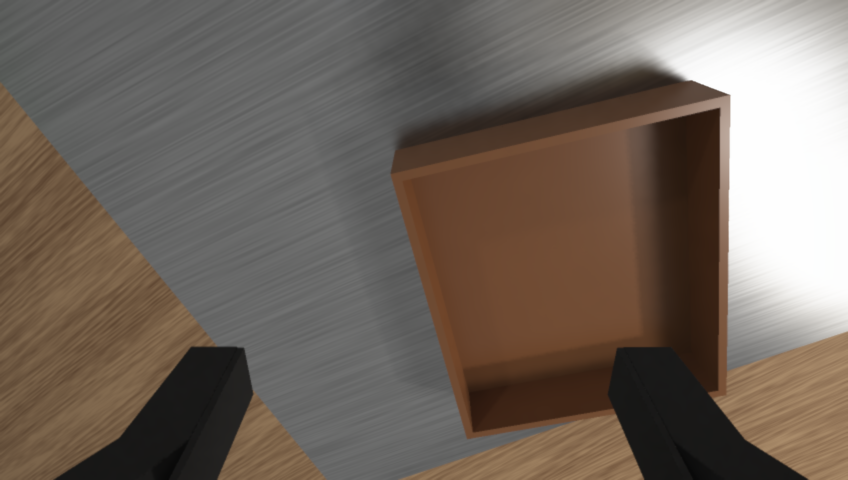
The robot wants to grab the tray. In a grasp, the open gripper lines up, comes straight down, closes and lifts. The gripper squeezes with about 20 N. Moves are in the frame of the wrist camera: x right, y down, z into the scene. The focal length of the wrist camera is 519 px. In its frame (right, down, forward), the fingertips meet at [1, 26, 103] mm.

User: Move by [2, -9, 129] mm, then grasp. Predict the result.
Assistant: The fingers miss it, and close on air.
